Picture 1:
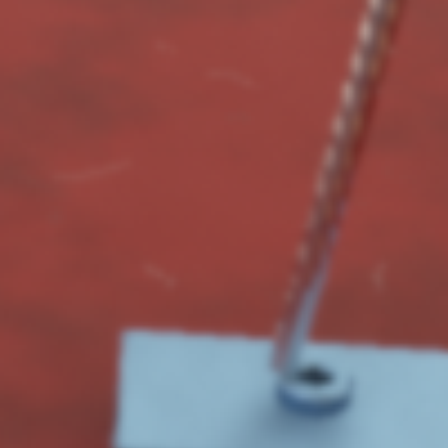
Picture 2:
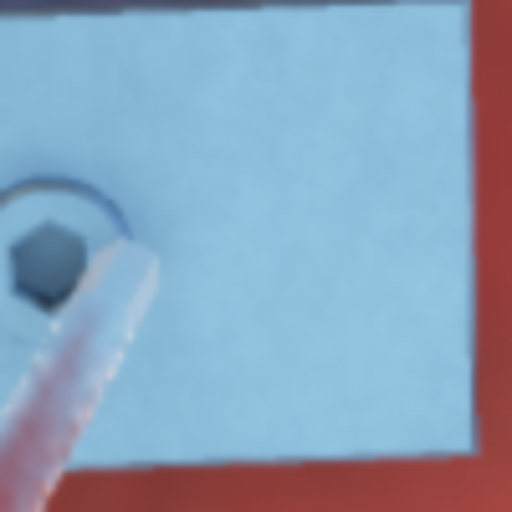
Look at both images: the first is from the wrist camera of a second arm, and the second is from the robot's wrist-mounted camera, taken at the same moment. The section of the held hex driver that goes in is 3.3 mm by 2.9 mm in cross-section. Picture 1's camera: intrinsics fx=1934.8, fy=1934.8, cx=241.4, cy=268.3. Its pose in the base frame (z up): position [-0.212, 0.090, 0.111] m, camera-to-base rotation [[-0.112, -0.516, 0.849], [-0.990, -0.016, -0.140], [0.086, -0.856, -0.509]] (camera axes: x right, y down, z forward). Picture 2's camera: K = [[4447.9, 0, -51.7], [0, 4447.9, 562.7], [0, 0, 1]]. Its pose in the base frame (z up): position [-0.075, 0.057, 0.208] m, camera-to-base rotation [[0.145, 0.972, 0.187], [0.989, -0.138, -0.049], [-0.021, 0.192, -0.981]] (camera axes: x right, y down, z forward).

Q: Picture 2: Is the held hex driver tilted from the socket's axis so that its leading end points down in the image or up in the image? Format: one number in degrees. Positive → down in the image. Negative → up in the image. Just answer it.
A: -7.3
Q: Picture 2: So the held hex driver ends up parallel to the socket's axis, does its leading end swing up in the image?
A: No
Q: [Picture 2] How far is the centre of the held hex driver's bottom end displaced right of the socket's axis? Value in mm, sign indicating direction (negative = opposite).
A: 4
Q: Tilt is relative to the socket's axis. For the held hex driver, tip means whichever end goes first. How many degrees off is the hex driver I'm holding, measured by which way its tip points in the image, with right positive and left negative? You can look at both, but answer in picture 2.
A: 9.0°
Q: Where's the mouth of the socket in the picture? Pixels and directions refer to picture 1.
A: (315, 375)
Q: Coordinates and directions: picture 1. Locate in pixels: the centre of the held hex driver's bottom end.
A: (281, 368)
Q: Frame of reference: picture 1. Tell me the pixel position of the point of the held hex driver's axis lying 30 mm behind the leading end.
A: (359, 100)
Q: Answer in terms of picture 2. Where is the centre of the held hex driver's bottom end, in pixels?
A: (127, 269)
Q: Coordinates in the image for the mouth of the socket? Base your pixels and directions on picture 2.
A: (50, 267)
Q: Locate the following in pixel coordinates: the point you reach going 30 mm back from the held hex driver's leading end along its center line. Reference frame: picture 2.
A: (24, 455)
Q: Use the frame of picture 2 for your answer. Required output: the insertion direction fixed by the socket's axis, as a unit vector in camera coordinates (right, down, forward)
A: [0.02, -0.19, 0.98]
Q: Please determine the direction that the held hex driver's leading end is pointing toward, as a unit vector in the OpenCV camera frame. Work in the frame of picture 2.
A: [0.18, -0.31, 0.93]
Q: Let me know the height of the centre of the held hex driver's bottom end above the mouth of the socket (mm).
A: 0 mm
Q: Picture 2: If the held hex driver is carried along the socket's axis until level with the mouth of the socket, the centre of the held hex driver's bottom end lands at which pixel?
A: (127, 268)
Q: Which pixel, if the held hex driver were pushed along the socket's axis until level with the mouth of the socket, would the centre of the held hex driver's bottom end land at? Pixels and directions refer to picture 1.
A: (281, 371)
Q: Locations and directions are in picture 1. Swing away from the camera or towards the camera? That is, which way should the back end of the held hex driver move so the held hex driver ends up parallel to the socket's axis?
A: Towards
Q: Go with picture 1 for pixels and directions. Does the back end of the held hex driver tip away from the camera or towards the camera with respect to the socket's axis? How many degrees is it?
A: Away, 7.9 deg
